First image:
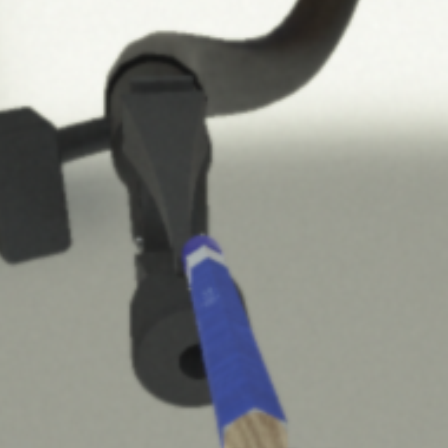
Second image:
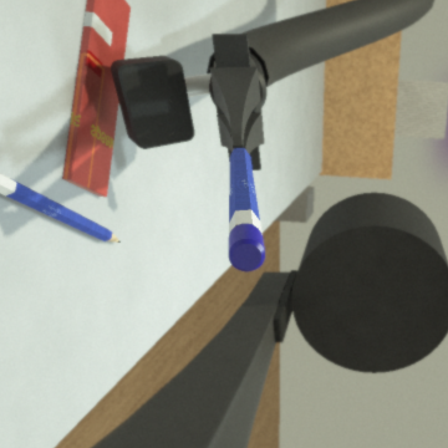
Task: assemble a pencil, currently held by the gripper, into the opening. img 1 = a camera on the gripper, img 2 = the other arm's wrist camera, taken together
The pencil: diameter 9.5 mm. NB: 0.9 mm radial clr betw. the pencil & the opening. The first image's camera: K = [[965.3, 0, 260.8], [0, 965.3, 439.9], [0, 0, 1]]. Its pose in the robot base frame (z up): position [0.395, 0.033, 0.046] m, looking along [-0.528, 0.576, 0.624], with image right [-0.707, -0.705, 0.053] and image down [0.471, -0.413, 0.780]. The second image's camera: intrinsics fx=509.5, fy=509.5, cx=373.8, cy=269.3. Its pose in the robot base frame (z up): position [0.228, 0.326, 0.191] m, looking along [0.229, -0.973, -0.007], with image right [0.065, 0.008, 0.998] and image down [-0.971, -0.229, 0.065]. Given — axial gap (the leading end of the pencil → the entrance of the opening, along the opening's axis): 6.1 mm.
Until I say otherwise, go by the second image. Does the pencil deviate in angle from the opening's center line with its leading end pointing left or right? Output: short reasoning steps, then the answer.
Leading end at [247, 256]
50 mm back along its center line: [243, 201]
If it were straight, that would be at [279, 202]
The difference has a component of 35.0 px left
At about 2.92 px/mm, that's 35.0 / 2.92 = 12.0 mm
Its back end leans asin(12.0 / 50) = 14° that way, so its leading end points right
Final answer: Right
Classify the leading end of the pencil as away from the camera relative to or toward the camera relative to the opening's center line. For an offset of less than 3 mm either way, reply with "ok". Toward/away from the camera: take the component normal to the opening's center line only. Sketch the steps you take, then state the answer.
The second image: leading end at [247, 256], opening at [377, 261]
The first image: leading end at [201, 254], opening at [199, 361]
Let g be the gap along the axis, d the offset away from the second image's camera, and s the offset to the right in the second image
s ≈ -32.1 mm
In the second image it looks 1.6 mm out along the axis: 0.39 g - 0.87 d - 0.3 s = 1.6
In the first image it looks -25.6 mm out along the axis: 0.53 g - 0.18 d + 0.83 s = -25.6
Solving: g = 6.0 mm, d = 11.9 mm
Final answer: Away
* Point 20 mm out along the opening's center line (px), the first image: [206, 403]
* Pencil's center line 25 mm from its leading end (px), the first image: [208, 276]
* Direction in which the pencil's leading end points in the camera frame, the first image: [-0.11, -0.37, 0.92]
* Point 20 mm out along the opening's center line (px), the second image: [377, 233]
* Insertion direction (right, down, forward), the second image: [0.00, 0.41, -0.91]
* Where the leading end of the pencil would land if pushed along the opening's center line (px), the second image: [241, 266]
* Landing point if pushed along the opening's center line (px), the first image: [199, 243]
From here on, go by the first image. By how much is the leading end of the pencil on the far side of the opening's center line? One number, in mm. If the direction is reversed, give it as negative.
-33.8
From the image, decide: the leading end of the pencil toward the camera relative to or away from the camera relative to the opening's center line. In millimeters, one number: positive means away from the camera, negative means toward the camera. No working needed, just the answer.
-33.8
